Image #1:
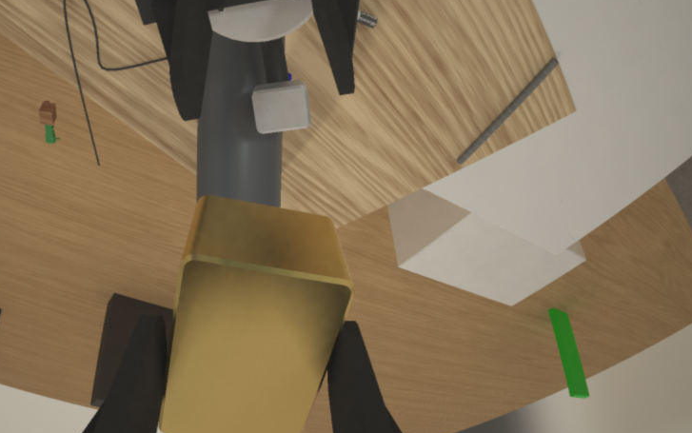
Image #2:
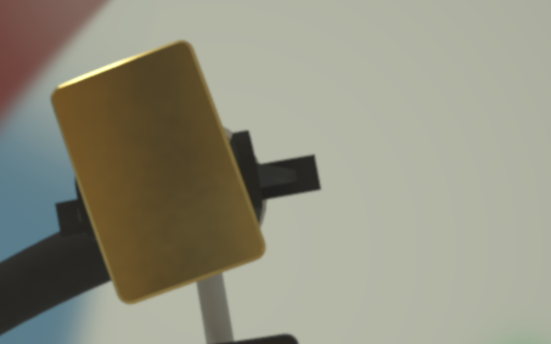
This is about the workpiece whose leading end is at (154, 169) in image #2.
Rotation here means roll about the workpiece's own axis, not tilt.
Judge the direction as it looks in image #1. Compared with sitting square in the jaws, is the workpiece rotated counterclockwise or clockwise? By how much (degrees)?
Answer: clockwise, 9.4°

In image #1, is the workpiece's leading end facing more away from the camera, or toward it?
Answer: away

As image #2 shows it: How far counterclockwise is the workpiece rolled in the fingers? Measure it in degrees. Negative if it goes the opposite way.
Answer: +9.4
